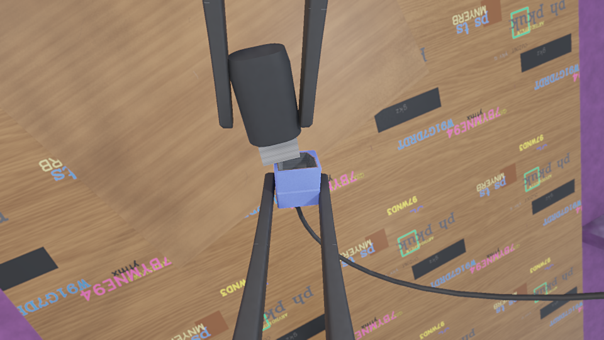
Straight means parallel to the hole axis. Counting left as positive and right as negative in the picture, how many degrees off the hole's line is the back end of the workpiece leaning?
8°
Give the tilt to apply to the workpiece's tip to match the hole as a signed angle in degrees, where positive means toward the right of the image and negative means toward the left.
-8°
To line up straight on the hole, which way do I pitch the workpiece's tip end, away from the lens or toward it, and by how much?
Toward the lens, 3°
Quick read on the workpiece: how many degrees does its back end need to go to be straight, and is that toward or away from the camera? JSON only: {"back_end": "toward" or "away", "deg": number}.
{"back_end": "away", "deg": 3}
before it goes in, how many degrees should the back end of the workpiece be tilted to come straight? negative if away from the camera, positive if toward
-3°
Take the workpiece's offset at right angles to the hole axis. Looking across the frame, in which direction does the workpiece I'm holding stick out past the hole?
To the left.
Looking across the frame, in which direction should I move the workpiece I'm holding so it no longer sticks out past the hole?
To the right.
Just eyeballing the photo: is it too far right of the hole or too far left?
It's too far left.
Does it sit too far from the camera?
No.
